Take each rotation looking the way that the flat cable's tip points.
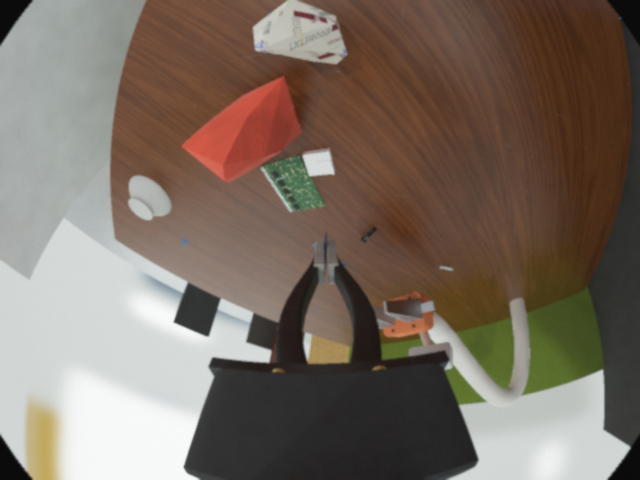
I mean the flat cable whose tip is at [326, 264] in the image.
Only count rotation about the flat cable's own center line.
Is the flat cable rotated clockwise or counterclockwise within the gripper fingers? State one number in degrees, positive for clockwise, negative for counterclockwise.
9
